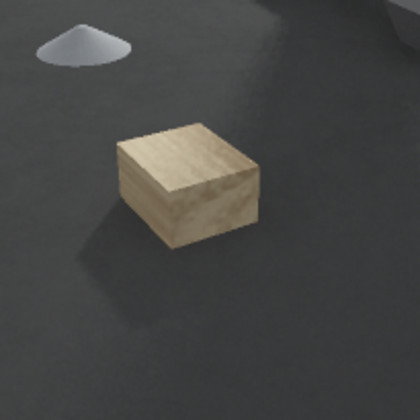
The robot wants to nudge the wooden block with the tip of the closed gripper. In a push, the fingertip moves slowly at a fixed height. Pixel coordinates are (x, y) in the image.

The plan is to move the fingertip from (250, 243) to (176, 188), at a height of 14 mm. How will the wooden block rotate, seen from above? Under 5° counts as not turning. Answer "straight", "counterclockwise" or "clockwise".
clockwise
